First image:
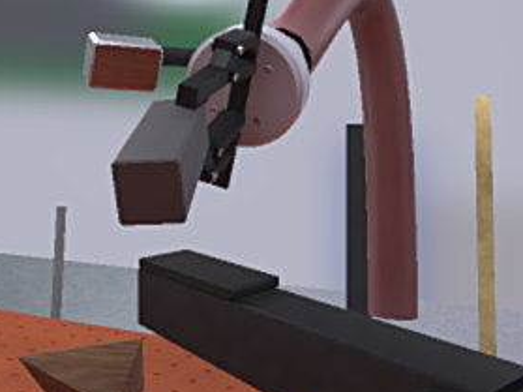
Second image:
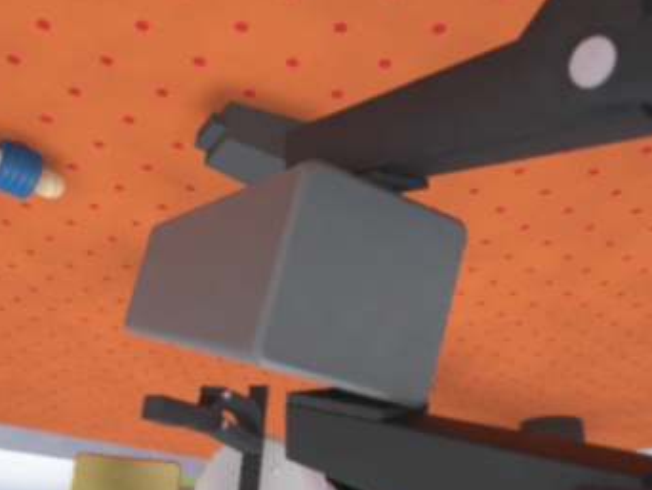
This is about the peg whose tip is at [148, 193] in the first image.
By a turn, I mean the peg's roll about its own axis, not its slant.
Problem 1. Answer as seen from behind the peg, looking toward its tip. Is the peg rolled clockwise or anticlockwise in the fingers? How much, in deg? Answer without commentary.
clockwise, 16 deg
